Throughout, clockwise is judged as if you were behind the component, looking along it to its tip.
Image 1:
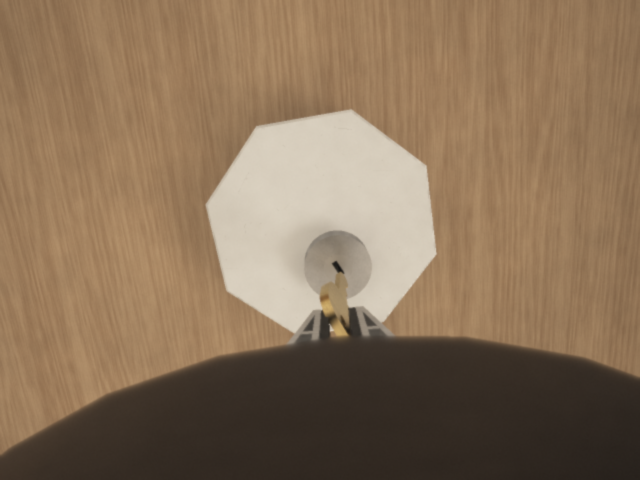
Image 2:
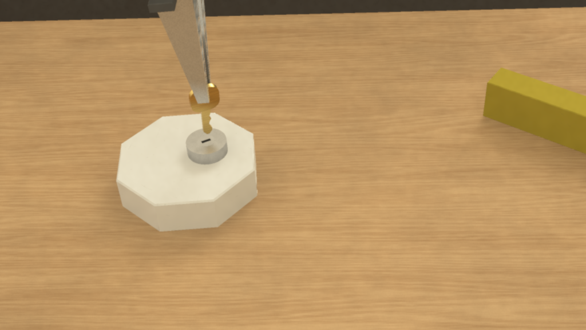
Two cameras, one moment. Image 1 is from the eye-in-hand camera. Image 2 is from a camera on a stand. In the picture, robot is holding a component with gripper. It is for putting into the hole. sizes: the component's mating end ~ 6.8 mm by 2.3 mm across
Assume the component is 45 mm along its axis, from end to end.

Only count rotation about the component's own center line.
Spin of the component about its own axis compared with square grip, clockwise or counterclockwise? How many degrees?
Counterclockwise, 25°

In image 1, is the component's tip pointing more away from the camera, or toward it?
Away
